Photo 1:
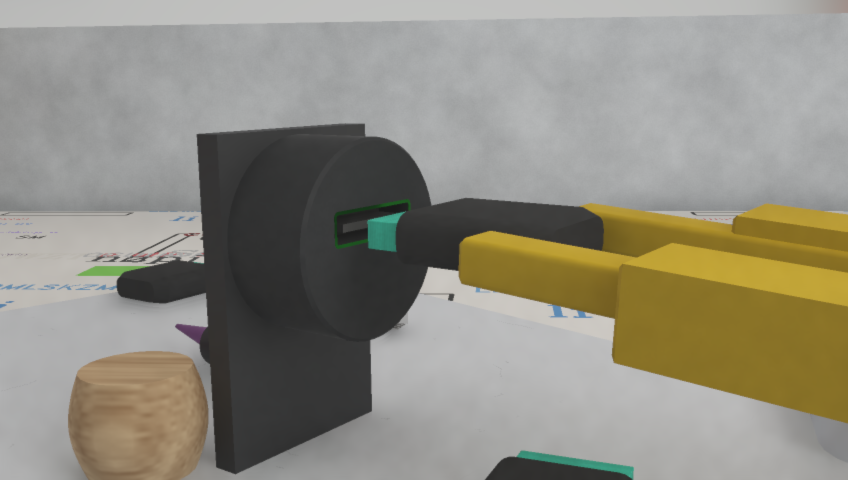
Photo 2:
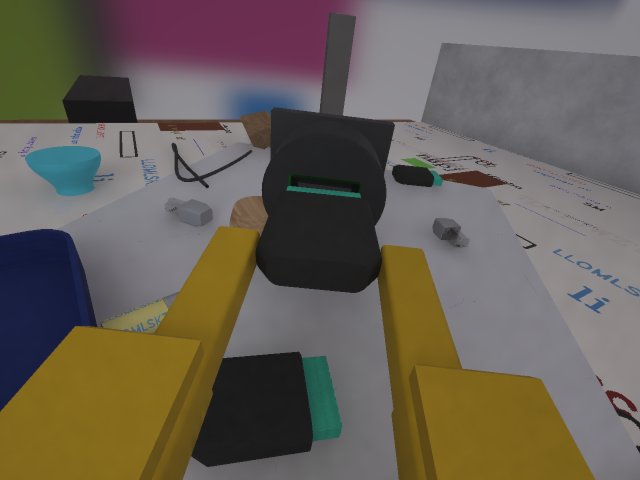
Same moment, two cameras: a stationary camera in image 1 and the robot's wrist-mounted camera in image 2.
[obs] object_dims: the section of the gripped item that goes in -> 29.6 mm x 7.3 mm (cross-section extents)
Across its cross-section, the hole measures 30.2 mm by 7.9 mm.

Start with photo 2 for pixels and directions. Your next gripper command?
It's lined up and straight, so slide it straight in.
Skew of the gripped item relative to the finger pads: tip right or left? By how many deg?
1° left
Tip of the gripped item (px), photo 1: (402, 225)
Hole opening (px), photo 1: (374, 222)
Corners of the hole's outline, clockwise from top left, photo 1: (336, 215), (408, 202), (408, 229), (337, 245)
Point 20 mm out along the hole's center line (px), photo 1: (434, 229)
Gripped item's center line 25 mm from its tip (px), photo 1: (483, 234)
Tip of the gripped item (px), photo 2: (323, 197)
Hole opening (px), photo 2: (324, 188)
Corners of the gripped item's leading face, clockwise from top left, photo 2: (287, 185), (360, 193), (357, 209), (287, 201)
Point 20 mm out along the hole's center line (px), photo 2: (322, 208)
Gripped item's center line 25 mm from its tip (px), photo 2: (320, 227)
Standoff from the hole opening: 9.8 mm
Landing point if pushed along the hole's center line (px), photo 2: (324, 188)
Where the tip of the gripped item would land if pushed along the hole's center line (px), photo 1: (374, 222)
